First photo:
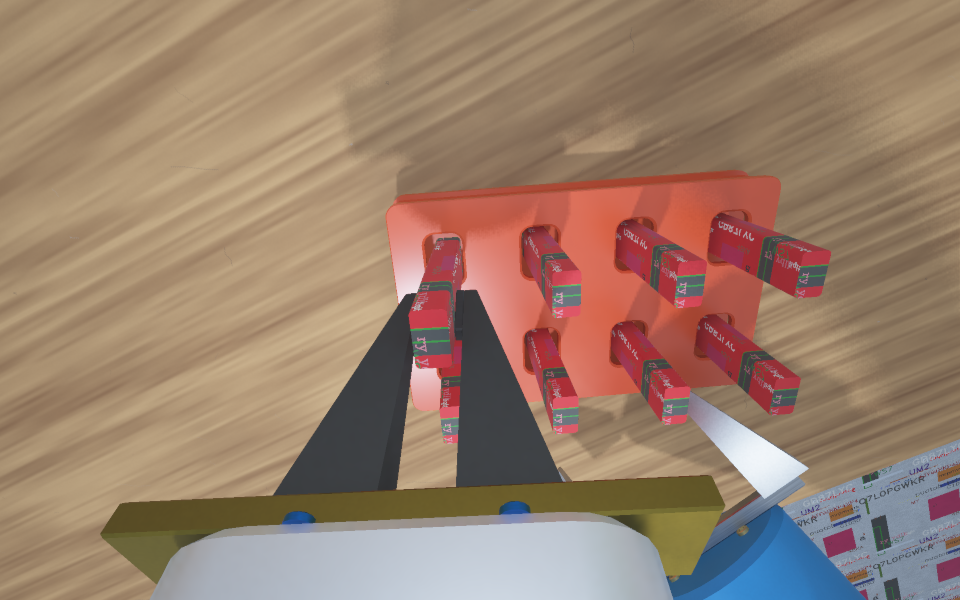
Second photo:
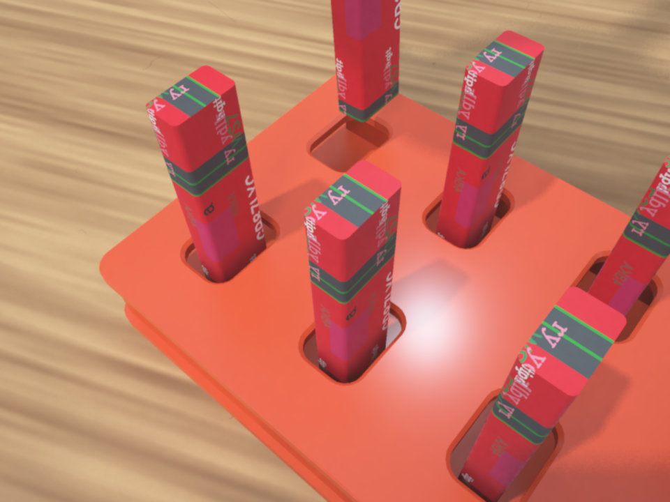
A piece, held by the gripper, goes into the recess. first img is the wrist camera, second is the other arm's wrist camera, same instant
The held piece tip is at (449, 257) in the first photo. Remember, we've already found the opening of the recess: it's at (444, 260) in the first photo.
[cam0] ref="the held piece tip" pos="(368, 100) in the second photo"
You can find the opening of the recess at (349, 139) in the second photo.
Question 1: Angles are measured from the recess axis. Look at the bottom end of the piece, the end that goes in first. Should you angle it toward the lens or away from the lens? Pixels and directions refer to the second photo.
away

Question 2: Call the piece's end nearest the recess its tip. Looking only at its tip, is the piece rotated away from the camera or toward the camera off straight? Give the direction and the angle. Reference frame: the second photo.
Toward the camera, 2°

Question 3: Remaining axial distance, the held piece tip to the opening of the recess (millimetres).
12.2 mm

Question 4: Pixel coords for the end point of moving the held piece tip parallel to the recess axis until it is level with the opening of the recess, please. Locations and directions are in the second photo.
(368, 134)

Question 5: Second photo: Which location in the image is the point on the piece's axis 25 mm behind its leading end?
(366, 16)

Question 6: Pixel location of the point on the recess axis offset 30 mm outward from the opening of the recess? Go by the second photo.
(349, 50)

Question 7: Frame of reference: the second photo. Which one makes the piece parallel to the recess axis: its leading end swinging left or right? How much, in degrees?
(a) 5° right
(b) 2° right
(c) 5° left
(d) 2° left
d

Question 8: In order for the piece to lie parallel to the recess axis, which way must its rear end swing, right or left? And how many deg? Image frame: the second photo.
Right, 2°

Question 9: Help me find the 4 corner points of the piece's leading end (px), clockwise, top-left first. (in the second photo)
(336, 109), (374, 79), (400, 92), (363, 123)

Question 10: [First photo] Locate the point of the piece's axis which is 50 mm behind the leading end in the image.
(437, 309)

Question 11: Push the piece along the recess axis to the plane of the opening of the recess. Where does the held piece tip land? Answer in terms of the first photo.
(450, 249)

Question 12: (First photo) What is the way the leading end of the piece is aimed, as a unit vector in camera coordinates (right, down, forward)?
[0.00, -0.38, 0.93]

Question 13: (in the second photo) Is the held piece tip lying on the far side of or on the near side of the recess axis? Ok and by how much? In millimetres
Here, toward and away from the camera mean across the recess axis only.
Far side, 2.0 mm
